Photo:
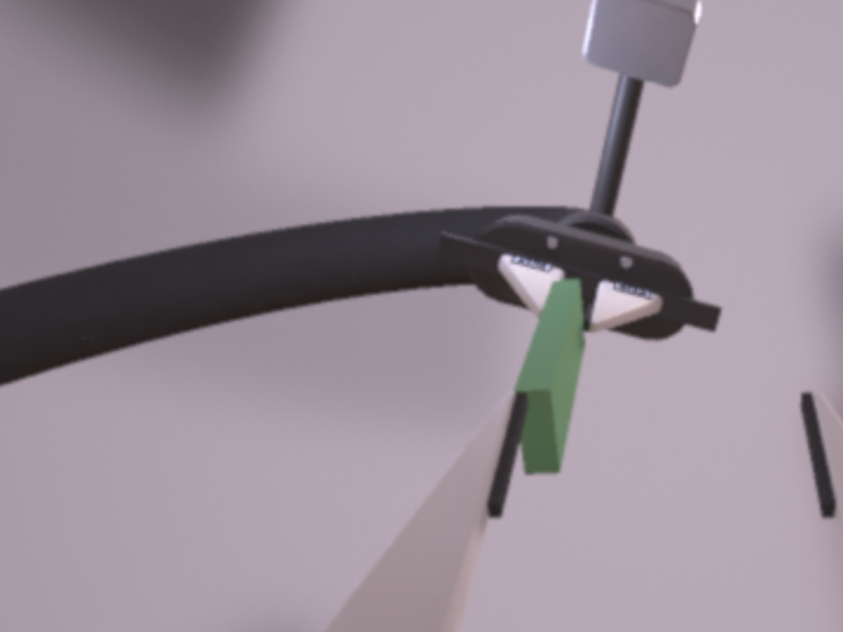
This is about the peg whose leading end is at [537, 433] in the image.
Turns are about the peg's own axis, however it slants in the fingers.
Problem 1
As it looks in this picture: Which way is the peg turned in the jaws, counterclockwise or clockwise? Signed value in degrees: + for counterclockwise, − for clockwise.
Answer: +18
